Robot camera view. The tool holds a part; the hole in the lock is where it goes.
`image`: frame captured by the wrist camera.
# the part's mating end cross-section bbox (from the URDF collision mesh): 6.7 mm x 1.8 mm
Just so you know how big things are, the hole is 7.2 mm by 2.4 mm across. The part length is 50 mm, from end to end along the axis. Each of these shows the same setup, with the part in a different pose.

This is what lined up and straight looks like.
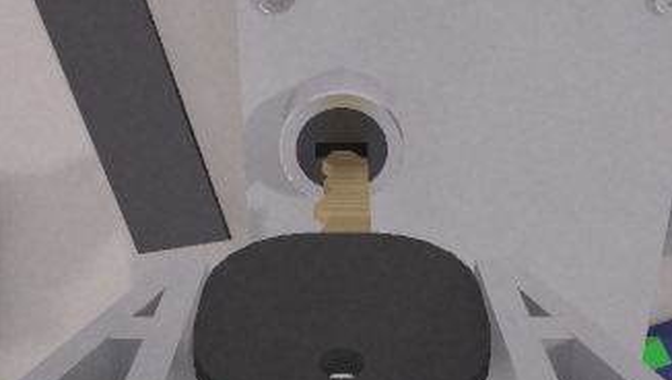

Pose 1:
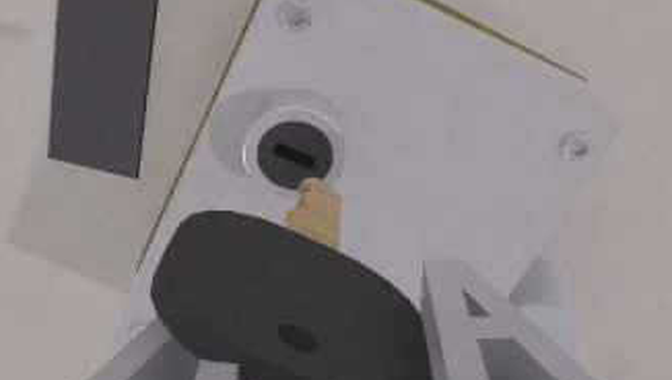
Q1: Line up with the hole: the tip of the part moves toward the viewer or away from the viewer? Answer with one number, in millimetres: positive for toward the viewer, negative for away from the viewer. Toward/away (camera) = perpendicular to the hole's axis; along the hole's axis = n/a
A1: -7
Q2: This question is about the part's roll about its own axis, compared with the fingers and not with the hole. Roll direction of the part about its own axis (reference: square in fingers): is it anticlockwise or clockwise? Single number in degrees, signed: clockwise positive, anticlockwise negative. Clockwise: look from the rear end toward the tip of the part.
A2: 25
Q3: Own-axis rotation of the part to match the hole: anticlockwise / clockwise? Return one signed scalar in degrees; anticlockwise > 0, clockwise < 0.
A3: -1

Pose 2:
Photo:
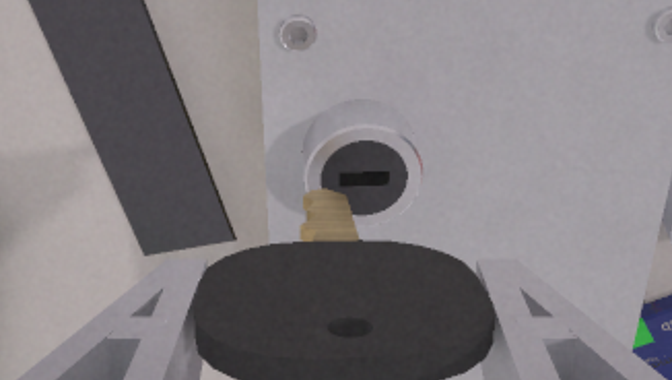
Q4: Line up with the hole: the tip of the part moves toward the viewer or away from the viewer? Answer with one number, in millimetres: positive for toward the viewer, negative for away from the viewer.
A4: -2
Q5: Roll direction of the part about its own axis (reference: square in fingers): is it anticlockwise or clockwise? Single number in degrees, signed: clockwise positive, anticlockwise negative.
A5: 0
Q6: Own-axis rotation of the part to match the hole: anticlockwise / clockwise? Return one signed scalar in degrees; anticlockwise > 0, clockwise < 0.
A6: 1

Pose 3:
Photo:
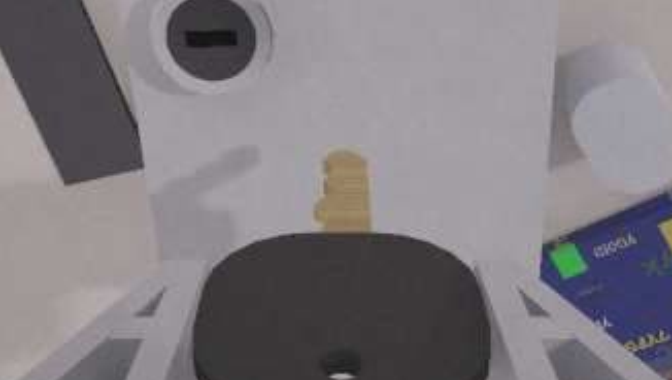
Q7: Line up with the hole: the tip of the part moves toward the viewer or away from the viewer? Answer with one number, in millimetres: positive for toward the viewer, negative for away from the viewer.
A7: 9
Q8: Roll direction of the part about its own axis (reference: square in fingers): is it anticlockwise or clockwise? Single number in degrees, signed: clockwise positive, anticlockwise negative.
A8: 0
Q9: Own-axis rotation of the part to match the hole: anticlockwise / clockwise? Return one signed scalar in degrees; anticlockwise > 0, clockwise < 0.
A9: 2

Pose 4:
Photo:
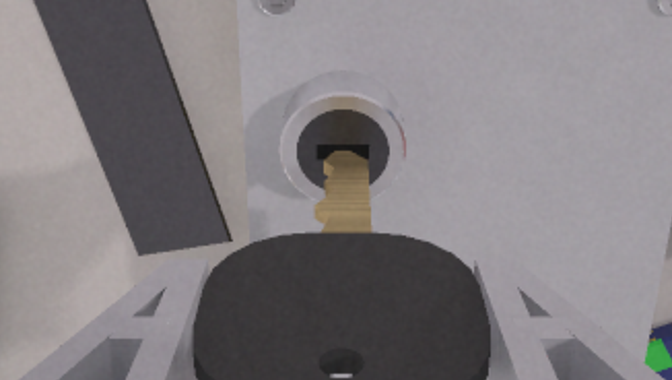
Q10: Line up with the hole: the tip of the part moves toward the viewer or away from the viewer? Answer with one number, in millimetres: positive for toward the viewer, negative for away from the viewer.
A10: 0
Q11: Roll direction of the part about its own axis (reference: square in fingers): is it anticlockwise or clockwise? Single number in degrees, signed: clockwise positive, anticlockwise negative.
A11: 0
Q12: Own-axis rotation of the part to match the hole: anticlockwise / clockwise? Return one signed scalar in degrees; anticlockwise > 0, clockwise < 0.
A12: 0

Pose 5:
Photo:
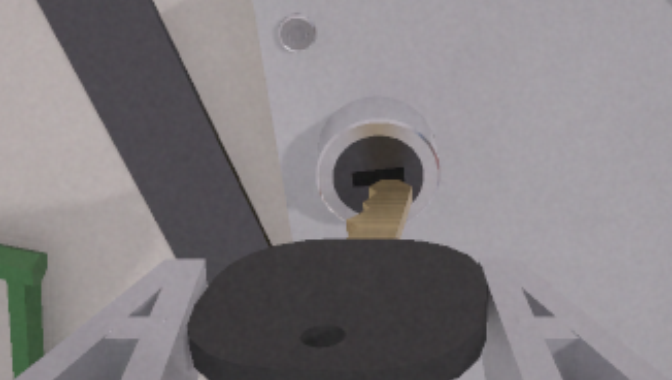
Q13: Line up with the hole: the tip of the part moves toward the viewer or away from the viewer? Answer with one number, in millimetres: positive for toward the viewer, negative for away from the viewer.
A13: 0
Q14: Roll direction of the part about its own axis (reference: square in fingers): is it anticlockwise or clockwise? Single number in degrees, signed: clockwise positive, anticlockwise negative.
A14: -4
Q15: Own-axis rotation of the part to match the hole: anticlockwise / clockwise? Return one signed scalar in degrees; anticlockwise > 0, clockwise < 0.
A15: 2

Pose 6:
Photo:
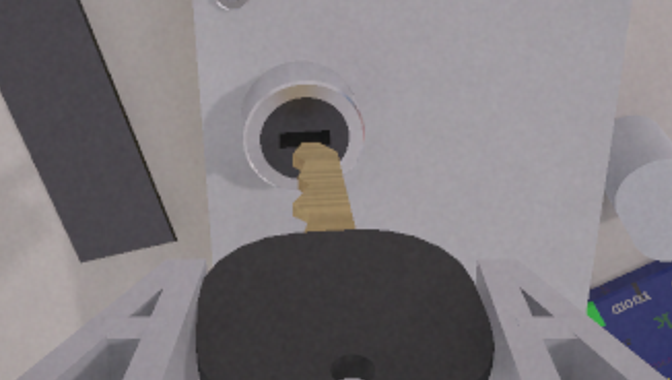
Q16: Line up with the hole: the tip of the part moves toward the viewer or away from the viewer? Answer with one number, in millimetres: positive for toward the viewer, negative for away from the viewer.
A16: -1
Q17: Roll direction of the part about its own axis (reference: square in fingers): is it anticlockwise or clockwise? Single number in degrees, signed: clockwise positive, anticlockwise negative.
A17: 1
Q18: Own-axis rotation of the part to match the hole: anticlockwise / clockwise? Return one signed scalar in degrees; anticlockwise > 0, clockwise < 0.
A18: 0
